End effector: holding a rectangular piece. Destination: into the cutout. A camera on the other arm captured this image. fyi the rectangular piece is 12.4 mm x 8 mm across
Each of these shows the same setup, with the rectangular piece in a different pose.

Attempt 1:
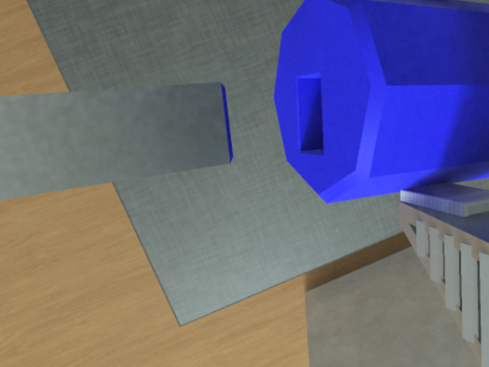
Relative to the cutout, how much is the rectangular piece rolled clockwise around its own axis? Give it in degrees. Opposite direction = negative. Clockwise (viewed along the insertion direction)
-4
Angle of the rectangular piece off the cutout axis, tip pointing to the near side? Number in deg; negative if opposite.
0
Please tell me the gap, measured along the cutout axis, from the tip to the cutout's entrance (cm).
1.59 cm

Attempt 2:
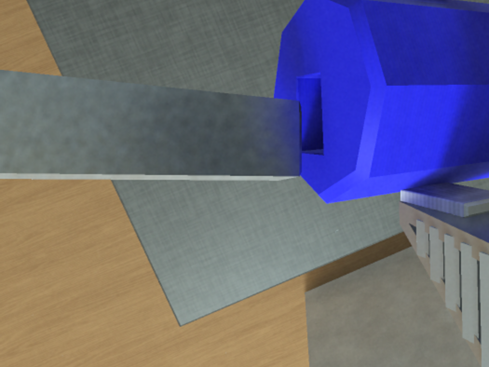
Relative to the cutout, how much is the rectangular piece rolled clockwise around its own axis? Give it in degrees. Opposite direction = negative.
-10
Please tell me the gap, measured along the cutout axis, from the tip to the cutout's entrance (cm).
0.44 cm

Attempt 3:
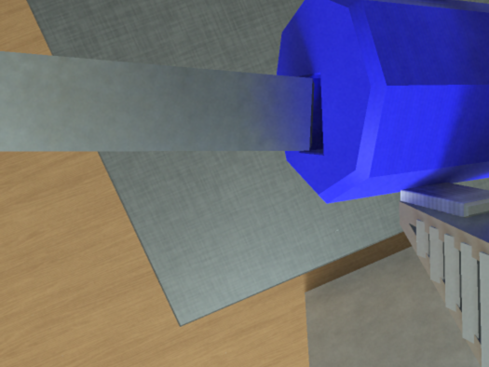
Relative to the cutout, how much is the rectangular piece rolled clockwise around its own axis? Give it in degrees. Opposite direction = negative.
2
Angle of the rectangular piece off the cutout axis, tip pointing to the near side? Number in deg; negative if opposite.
0
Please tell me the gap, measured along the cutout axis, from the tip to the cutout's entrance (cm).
0.06 cm

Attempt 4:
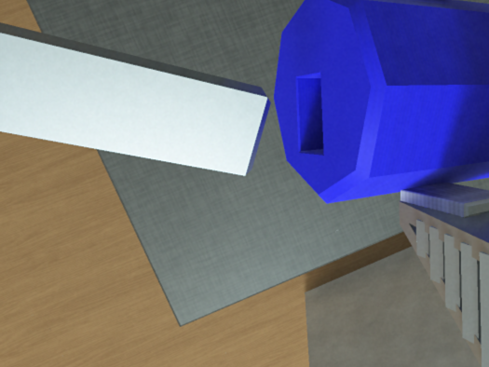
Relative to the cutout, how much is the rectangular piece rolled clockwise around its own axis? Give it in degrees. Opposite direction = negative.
16
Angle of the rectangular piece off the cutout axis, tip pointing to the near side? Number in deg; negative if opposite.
12
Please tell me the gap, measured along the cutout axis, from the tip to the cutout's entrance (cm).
1.15 cm

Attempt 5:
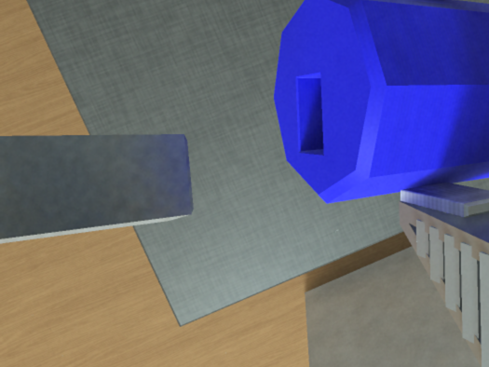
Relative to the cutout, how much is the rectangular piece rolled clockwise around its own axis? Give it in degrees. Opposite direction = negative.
-14
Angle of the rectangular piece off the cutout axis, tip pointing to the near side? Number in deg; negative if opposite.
-12
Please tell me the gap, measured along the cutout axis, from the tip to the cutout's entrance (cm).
2.13 cm

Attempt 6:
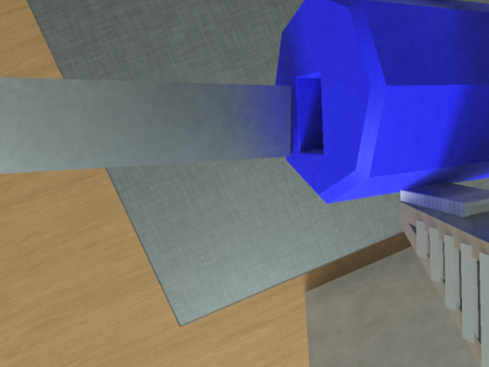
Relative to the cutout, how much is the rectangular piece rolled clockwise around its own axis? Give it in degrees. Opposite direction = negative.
2
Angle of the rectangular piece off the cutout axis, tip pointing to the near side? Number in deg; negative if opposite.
-1
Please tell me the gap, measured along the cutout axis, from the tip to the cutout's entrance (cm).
0.27 cm
